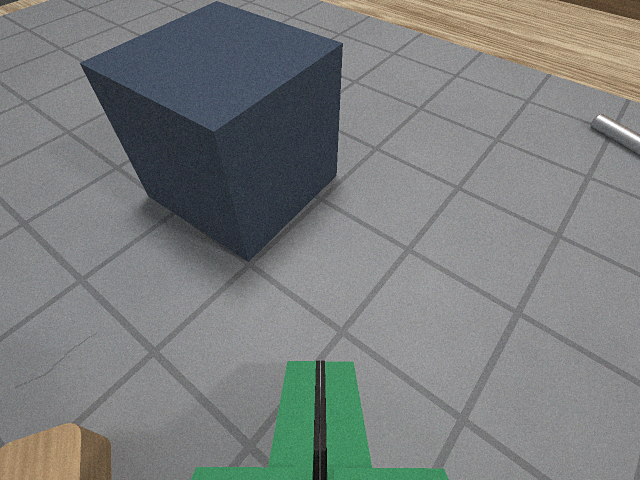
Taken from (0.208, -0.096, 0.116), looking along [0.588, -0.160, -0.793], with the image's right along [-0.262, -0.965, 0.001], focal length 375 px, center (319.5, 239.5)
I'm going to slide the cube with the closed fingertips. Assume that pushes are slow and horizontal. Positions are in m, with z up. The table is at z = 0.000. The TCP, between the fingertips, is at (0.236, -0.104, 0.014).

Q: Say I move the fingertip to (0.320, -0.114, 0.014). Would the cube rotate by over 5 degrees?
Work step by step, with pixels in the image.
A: The push goes from (320, 385) to (290, 170).
In the image, it goes mostly up.
The center of mass is at (232, 129). Projected to the push's height, it's at (239, 160).
The push's line passes right of the center of mass.
Pushing up, right of the center of mass, turns it counterclockwise.
Answer: Yes.

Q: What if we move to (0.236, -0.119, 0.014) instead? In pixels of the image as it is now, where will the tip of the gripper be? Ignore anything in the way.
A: (375, 370)

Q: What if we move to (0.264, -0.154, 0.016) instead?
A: (446, 258)
